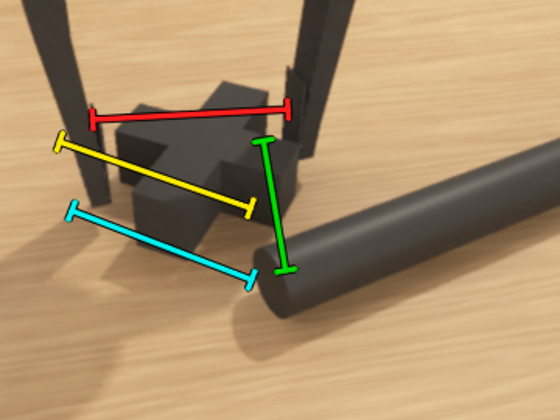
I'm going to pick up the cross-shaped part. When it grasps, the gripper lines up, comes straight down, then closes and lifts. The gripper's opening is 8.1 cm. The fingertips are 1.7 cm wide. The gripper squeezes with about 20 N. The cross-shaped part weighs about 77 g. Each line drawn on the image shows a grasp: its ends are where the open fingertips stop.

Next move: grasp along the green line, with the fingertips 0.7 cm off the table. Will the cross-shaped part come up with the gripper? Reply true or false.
false
